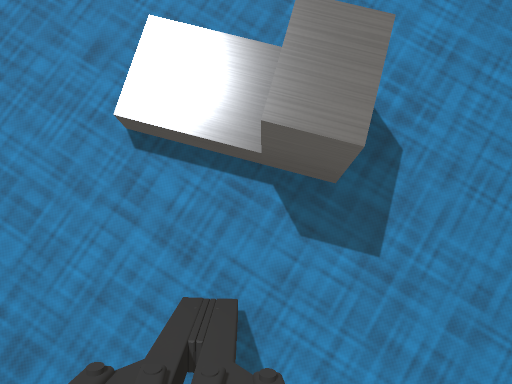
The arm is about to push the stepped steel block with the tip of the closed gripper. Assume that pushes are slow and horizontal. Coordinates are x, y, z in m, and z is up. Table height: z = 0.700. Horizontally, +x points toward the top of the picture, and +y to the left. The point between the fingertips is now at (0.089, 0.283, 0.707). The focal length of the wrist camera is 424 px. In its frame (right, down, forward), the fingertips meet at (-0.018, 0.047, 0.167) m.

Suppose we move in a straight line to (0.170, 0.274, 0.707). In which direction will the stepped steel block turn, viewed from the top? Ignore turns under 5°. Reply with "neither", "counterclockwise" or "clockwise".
clockwise

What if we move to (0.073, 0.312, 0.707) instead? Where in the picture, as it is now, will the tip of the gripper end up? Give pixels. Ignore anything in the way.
(136, 353)
